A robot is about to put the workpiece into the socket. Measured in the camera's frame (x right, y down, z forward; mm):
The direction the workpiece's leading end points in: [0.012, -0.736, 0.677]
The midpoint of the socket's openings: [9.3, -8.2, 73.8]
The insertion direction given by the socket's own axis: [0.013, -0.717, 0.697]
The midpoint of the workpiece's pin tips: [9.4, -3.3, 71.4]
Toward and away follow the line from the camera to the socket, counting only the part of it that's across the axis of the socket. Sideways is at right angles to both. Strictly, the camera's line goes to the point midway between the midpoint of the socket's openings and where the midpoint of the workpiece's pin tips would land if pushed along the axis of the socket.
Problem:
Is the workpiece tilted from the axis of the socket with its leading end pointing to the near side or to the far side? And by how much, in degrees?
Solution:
2 deg to the near side
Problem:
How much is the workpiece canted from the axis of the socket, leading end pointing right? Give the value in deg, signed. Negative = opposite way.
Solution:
0
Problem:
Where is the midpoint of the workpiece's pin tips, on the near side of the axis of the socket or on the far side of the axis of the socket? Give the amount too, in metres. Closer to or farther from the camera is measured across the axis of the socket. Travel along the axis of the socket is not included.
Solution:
0.0016 m to the far side
